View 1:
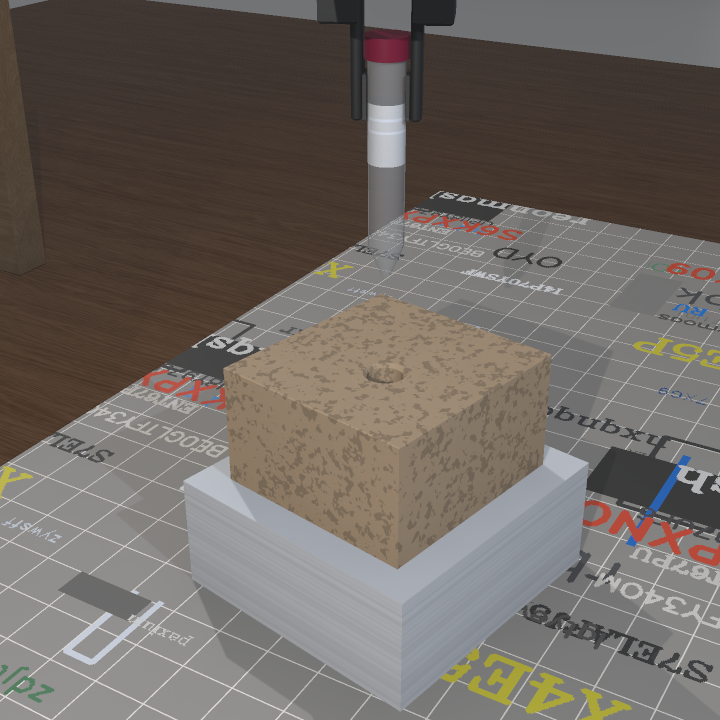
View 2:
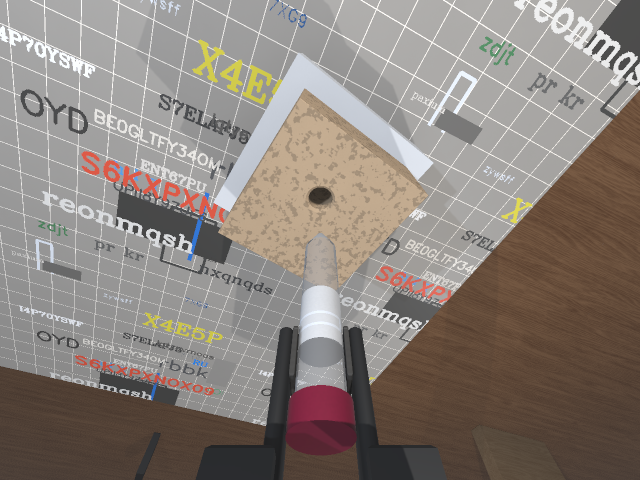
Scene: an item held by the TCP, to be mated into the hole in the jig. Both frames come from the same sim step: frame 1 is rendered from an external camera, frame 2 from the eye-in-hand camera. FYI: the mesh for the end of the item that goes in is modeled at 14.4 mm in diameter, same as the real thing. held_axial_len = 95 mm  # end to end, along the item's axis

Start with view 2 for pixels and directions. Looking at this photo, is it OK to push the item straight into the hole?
Yes. It's lined up and straight, so push it straight in.
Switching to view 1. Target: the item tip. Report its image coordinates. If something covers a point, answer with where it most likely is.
[385, 274]
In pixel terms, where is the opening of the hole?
[385, 372]
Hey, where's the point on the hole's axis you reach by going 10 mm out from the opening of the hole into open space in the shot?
[385, 351]
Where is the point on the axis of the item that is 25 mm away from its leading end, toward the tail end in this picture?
[386, 215]
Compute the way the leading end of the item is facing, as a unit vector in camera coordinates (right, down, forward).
[0.01, 0.89, 0.46]
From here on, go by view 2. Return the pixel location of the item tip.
[320, 236]
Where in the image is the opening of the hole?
[320, 199]
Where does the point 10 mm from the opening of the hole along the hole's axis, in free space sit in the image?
[320, 206]
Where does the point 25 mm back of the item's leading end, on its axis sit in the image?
[320, 265]
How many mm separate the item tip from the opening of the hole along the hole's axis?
44.3 mm
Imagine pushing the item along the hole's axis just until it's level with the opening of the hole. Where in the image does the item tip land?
[320, 200]
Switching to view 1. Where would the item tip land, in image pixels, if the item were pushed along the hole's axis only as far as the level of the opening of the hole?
[385, 372]
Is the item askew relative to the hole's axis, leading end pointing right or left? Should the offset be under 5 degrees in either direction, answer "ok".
ok
